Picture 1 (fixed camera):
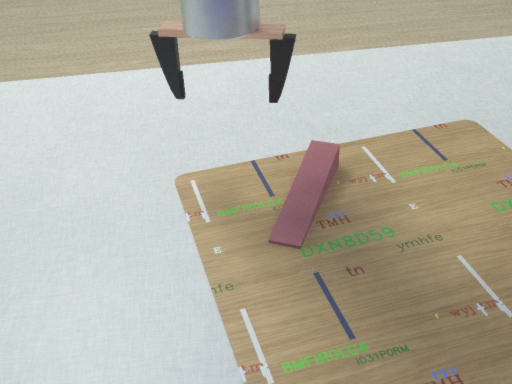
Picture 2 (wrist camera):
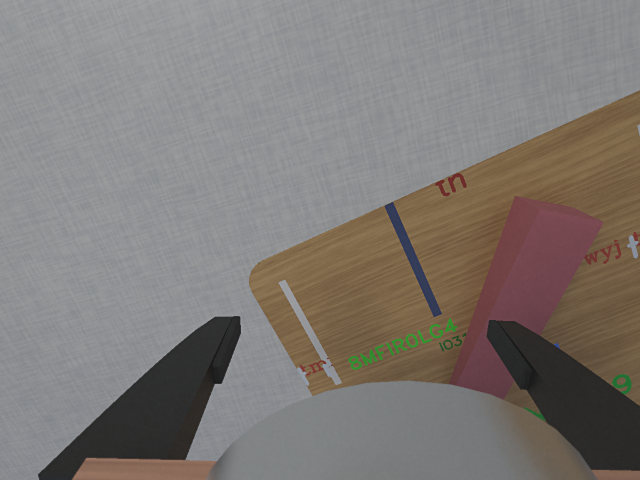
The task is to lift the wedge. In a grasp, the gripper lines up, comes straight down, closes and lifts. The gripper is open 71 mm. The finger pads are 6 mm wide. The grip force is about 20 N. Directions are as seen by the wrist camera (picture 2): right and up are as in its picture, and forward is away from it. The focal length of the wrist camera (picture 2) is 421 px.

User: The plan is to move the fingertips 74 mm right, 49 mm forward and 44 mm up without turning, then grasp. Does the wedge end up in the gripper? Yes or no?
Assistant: No

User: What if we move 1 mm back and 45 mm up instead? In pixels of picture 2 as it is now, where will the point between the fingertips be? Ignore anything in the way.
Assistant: (363, 170)

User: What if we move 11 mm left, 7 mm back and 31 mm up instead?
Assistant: (324, 218)

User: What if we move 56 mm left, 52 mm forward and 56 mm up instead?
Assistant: (215, 164)

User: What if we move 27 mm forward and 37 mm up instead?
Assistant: (356, 204)

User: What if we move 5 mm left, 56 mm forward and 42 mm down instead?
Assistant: (338, 399)

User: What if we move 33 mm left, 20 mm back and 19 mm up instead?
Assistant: (235, 265)

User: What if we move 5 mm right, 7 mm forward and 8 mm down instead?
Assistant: (377, 346)
